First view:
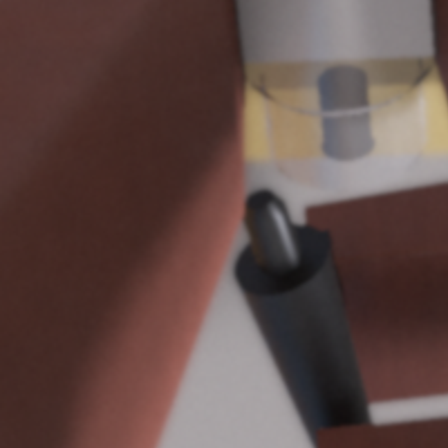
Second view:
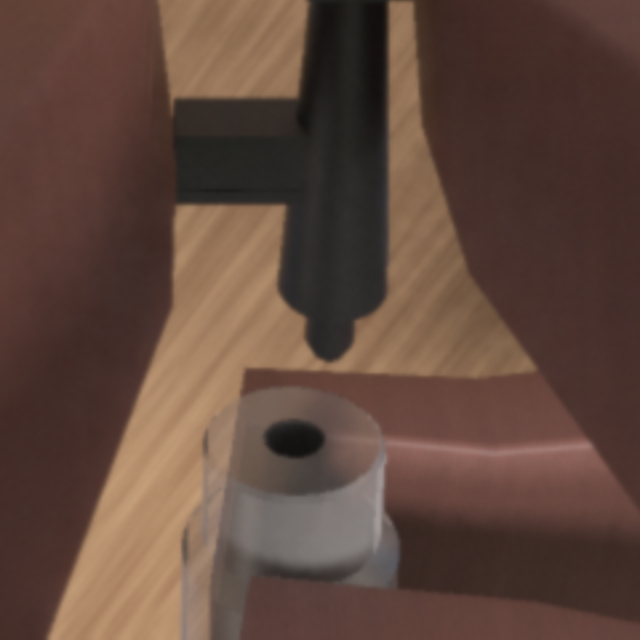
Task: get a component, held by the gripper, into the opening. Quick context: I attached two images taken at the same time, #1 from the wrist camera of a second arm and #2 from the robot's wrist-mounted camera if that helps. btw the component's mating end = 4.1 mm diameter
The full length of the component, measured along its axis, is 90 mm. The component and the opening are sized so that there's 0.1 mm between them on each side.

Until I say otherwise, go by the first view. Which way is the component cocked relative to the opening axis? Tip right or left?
Left
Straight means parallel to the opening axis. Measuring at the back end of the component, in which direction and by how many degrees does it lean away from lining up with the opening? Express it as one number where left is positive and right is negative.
-9.9°
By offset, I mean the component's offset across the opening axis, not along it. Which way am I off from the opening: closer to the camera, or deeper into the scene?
Closer to the camera.
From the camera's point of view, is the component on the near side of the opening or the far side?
The near side.
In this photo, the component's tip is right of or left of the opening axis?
Left
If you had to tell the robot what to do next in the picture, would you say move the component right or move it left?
I'd say move it right.
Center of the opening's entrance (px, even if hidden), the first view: (348, 144)
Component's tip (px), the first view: (259, 198)
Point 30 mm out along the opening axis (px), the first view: (371, 399)
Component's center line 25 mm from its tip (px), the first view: (332, 404)
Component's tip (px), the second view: (328, 350)
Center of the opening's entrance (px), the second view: (294, 438)
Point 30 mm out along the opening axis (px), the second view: (307, 71)
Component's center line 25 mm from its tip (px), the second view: (343, 90)
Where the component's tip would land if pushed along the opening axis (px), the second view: (327, 374)
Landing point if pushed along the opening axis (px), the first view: (256, 177)
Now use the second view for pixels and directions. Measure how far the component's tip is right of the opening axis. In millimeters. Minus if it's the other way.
+2.4
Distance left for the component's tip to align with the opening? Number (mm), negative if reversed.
+2.4
